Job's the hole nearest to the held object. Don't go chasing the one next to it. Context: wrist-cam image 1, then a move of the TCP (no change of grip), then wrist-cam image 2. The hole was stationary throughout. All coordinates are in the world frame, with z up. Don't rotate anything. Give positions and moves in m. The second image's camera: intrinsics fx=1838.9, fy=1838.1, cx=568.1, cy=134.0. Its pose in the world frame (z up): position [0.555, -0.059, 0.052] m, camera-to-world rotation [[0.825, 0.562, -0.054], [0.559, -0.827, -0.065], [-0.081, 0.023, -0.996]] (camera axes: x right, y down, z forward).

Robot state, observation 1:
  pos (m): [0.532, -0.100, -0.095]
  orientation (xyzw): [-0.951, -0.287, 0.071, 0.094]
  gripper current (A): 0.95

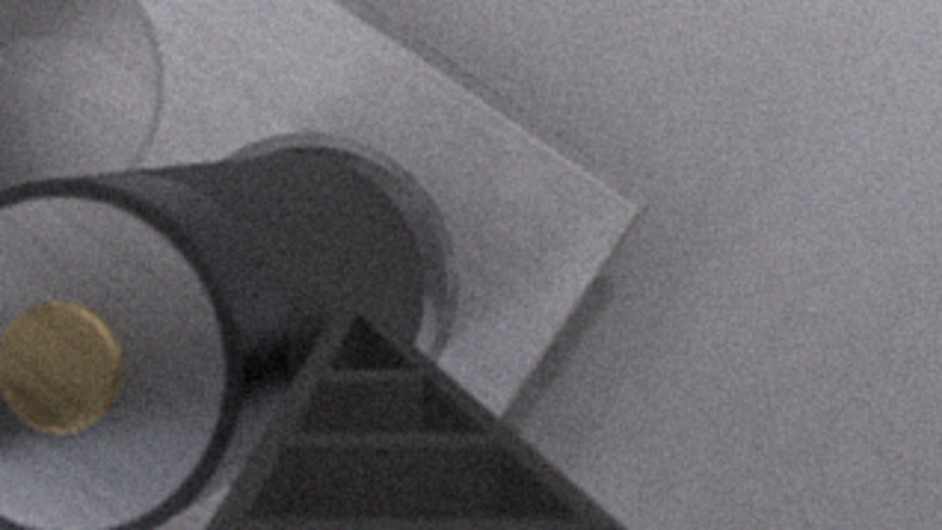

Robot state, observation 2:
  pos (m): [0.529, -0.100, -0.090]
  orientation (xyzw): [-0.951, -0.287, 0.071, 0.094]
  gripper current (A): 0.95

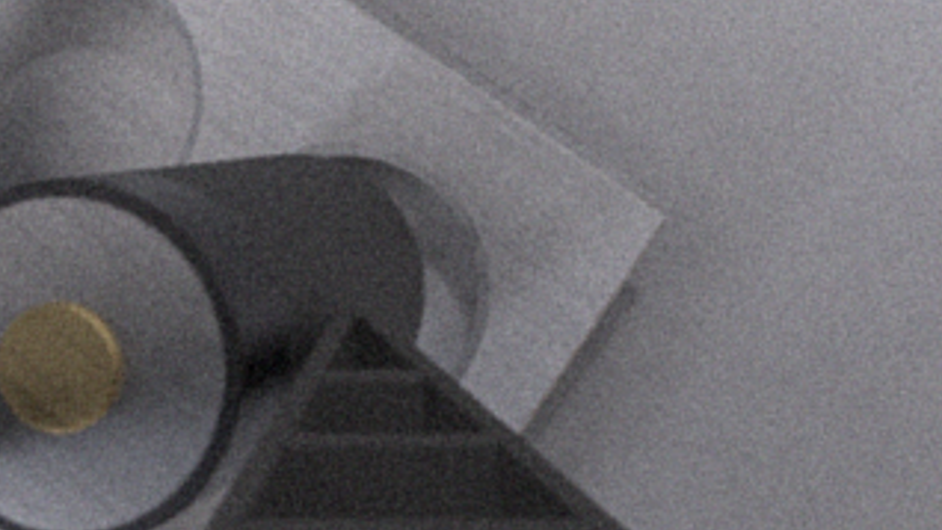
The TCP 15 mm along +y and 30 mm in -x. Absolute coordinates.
[0.499, -0.085, -0.090]
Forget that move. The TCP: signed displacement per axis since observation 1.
[-0.003, 0.000, 0.005]
